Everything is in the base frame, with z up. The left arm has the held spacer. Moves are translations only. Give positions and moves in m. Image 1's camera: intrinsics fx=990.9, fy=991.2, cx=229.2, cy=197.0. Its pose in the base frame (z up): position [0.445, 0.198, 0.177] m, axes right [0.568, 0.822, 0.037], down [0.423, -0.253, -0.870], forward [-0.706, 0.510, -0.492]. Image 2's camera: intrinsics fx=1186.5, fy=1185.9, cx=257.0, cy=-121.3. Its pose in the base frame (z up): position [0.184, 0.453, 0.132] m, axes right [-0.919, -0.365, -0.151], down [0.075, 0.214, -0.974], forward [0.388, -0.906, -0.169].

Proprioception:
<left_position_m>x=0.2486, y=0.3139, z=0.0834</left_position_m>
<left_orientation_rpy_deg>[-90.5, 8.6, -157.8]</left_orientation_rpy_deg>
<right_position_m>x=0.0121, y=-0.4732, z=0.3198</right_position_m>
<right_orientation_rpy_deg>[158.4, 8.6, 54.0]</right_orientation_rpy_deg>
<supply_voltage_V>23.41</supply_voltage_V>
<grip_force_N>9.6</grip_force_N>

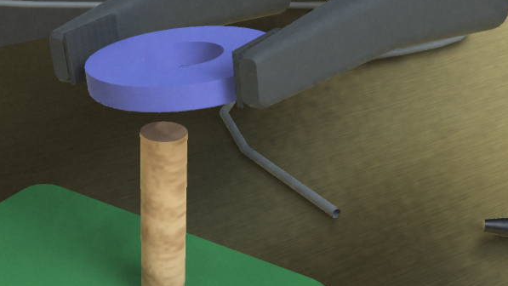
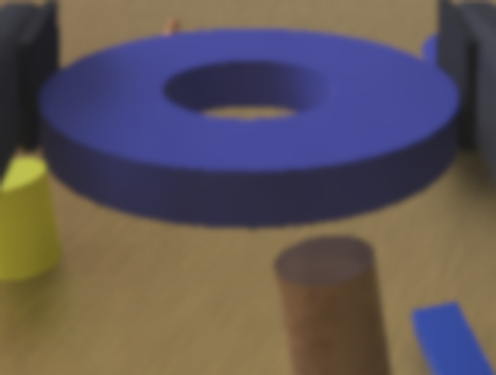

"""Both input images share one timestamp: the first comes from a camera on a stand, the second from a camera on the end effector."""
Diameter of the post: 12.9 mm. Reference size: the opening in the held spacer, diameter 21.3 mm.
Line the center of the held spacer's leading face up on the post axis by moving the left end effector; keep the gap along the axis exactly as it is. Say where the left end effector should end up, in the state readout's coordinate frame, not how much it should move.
x=0.2422, y=0.3112, z=0.0834
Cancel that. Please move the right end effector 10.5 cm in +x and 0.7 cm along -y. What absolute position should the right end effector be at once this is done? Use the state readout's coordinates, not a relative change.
x=0.1171, y=-0.4802, z=0.3198
